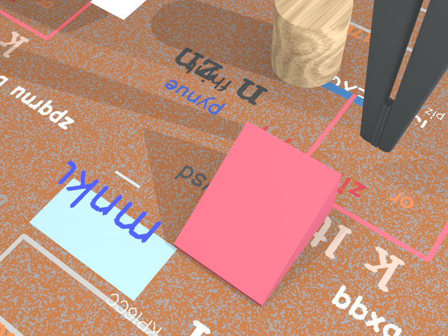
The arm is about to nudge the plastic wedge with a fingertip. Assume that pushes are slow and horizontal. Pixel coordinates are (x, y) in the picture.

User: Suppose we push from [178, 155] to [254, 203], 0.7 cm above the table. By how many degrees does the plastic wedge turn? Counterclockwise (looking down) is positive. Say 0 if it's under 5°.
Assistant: 0
